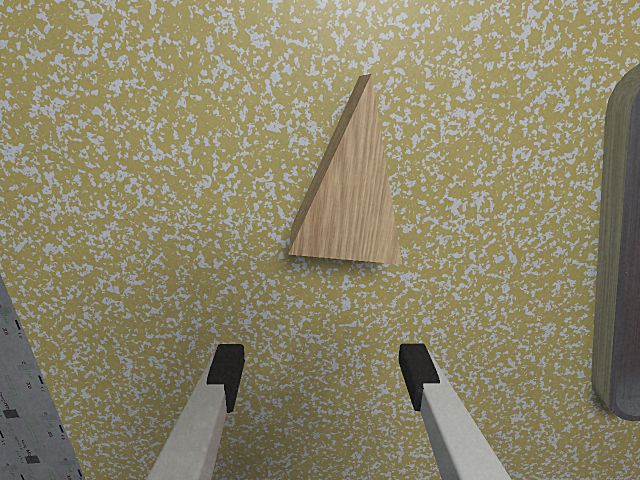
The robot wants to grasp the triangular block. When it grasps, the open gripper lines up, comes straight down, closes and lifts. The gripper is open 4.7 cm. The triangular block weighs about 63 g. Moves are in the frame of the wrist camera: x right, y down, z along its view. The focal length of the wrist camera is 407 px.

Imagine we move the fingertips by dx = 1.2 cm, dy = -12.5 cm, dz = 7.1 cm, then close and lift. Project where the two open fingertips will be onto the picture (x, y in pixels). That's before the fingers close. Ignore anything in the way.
(297, 50) and (395, 52)

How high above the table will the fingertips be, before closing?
1.3 cm

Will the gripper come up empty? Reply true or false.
true
